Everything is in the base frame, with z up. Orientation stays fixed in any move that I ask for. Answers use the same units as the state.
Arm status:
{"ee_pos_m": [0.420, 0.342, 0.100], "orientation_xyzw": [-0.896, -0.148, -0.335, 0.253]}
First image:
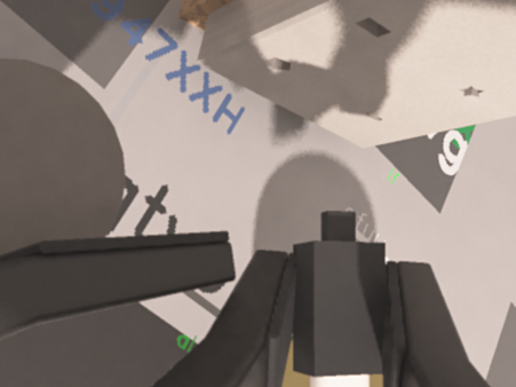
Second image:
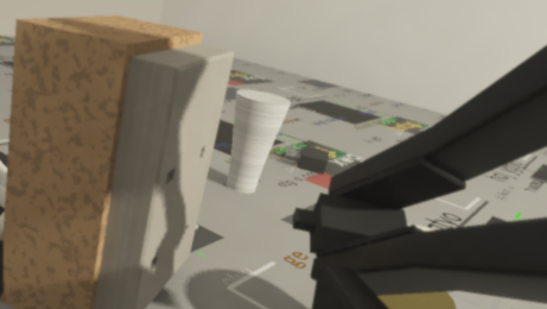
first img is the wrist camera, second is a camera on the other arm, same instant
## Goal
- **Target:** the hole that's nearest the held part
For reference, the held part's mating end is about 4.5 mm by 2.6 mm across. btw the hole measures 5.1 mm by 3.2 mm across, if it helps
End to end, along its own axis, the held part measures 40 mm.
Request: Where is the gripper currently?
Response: [0.420, 0.342, 0.100]

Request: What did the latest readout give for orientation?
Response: [-0.896, -0.148, -0.335, 0.253]

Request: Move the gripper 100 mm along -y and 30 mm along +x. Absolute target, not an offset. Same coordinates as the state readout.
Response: [0.450, 0.242, 0.100]
